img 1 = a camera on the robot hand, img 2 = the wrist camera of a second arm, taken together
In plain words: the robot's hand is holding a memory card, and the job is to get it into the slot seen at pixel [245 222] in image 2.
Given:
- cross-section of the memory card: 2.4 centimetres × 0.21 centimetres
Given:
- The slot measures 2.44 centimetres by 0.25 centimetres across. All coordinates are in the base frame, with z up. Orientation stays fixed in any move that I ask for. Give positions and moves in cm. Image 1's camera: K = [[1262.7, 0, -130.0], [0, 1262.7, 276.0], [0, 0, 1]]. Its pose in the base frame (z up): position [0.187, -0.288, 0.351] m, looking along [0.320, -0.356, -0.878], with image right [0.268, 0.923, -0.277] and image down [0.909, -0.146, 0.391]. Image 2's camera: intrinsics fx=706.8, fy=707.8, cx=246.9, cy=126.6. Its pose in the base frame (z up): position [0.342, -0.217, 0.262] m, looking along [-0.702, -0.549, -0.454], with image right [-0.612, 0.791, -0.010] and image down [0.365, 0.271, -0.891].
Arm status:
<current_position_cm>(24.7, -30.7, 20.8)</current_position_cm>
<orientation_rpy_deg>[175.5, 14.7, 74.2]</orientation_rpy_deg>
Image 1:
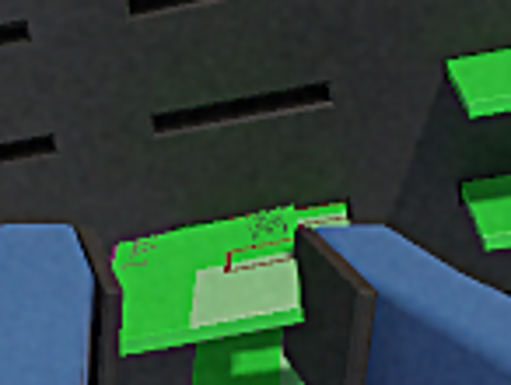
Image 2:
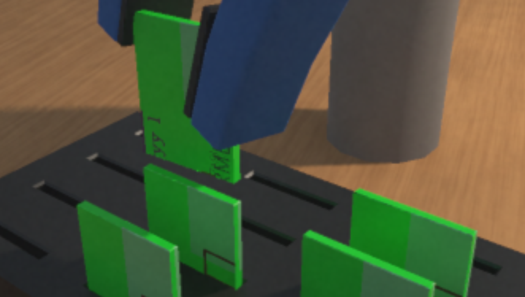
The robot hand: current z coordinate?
20.8
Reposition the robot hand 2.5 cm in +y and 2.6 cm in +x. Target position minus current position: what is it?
(2.6, 2.5, 0.0)
